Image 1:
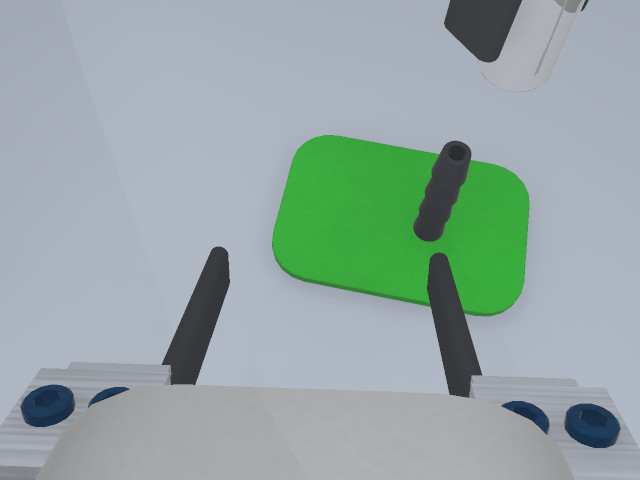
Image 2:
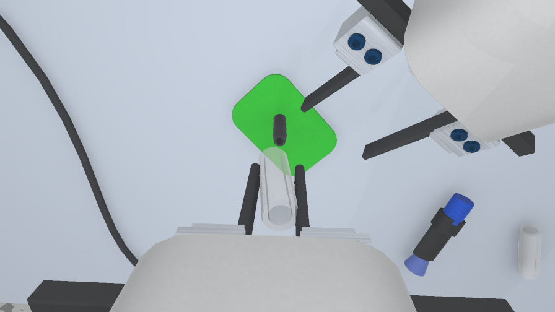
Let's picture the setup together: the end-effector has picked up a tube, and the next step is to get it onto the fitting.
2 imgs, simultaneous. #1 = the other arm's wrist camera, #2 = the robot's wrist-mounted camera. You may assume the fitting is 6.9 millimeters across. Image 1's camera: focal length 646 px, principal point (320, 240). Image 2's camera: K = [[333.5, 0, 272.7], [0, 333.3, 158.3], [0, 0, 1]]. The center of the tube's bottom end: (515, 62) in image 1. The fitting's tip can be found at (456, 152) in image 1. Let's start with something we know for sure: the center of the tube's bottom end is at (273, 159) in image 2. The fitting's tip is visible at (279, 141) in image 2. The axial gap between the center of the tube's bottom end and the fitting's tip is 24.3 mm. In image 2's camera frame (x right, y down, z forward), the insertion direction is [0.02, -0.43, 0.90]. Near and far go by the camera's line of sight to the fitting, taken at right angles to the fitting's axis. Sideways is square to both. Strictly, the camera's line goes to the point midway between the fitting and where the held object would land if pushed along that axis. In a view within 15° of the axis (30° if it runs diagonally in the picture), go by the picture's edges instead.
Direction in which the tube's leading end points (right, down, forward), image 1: [0.04, 0.41, 0.91]
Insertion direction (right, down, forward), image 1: [-0.02, 0.44, 0.90]
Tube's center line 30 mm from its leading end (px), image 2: (278, 202)
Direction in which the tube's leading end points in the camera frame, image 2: [-0.06, -0.44, 0.90]
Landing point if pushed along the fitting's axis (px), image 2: (274, 136)
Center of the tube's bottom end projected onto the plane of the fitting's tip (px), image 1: (475, 154)

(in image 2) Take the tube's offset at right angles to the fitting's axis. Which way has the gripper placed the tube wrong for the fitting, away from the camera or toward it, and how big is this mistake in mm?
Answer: Toward the camera, 2.2 mm.

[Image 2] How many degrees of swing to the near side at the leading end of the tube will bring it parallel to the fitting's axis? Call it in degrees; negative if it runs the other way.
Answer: 0

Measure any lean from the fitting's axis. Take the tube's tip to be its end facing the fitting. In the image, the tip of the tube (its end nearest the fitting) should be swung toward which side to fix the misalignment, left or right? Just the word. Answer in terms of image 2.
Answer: right

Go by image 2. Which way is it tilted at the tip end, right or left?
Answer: left

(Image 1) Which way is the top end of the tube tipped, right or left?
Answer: It's tipped left.

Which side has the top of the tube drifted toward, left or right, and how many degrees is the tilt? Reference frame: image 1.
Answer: Left, 3°
